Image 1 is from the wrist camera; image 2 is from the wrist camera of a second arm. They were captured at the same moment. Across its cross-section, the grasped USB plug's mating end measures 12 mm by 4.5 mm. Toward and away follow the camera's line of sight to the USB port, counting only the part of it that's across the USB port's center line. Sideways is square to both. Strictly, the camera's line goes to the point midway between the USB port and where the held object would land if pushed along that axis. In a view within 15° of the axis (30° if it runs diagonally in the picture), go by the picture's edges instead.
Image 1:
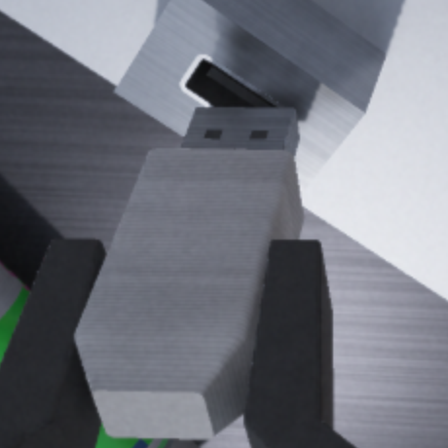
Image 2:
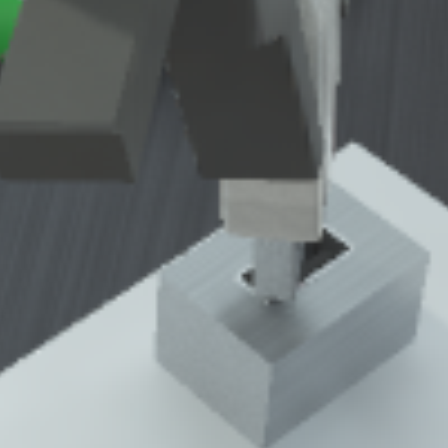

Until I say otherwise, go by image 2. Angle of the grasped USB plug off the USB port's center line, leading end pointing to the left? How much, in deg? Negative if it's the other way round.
-4.4
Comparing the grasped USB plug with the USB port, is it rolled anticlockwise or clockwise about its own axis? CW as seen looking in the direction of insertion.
Anticlockwise
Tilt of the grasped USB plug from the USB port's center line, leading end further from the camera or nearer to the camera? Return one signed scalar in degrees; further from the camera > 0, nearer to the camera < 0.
3.1
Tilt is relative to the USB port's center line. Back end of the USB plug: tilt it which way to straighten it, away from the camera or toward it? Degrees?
Away from the camera, 3.1°
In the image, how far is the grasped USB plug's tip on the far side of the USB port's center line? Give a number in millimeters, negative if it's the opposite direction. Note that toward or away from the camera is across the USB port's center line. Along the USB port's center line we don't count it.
-1
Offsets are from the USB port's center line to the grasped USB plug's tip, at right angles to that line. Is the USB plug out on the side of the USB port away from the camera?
No
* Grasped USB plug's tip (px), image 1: (248, 122)
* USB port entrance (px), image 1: (239, 102)
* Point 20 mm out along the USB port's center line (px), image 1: (191, 194)
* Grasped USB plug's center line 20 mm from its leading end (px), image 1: (214, 228)
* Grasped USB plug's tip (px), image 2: (281, 258)
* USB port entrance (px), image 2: (295, 262)
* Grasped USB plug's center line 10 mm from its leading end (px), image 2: (280, 197)
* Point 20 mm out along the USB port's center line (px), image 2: (310, 133)
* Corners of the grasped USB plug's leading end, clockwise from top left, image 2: (267, 216), (307, 219), (295, 302), (253, 297)
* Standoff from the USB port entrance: 2 mm
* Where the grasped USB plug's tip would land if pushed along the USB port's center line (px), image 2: (279, 269)
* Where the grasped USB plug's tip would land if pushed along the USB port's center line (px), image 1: (252, 114)
